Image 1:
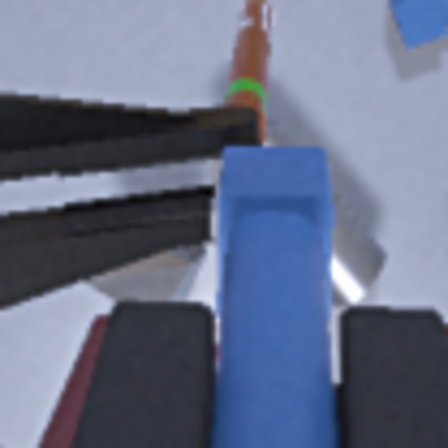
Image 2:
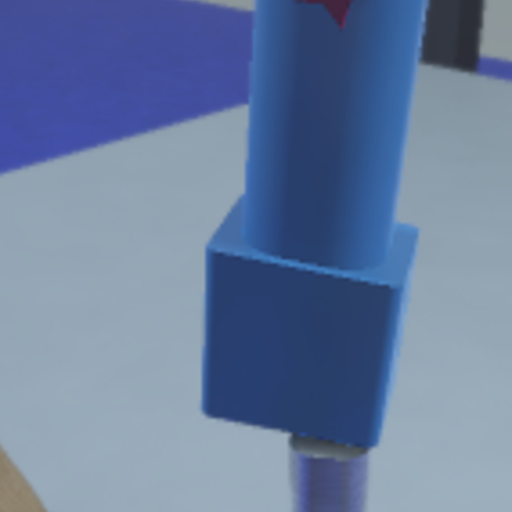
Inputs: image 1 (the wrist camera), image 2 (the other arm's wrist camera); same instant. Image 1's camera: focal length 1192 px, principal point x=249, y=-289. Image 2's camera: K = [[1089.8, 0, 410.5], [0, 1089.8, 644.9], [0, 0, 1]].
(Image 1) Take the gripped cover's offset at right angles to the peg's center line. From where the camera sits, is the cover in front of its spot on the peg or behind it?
in front

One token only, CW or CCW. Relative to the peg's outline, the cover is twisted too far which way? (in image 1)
CW

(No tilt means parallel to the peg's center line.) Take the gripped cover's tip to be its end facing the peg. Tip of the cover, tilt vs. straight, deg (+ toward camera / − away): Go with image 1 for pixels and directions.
5°

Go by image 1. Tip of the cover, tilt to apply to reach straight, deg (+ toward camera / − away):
-5°

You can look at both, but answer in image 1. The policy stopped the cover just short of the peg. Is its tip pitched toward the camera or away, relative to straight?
Its tip is pitched toward the camera.

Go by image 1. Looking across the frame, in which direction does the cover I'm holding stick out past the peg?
To the right.

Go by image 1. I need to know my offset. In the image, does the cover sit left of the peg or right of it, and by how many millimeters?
Right of it, 5.0 mm
